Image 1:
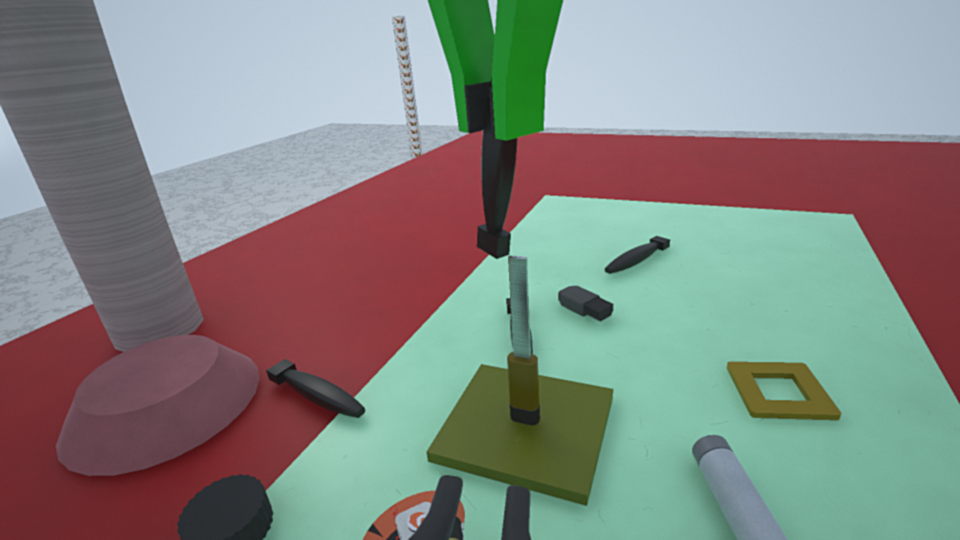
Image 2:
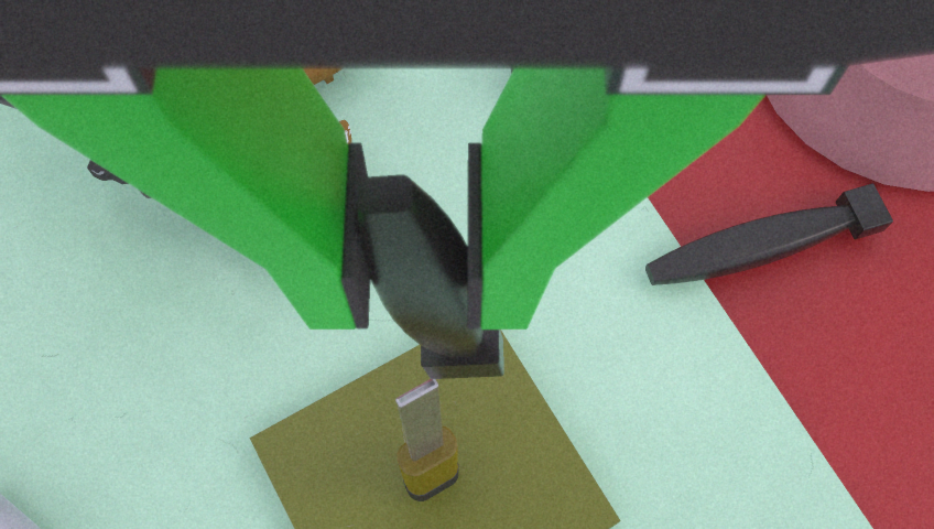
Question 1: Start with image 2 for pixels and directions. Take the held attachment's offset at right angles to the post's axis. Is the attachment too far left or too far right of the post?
right
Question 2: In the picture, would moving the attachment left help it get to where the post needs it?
Yes
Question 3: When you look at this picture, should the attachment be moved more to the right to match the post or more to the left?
left
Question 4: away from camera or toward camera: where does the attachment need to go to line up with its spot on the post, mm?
toward camera, 5.6 mm
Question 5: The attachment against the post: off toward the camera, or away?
away
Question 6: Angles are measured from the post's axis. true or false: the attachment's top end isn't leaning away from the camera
true
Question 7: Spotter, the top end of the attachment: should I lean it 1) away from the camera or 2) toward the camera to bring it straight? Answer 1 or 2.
1
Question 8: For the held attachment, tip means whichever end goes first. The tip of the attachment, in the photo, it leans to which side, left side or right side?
right
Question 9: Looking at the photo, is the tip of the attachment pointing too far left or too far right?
It's pointing too far right.
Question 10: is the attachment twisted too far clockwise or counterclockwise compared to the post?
clockwise
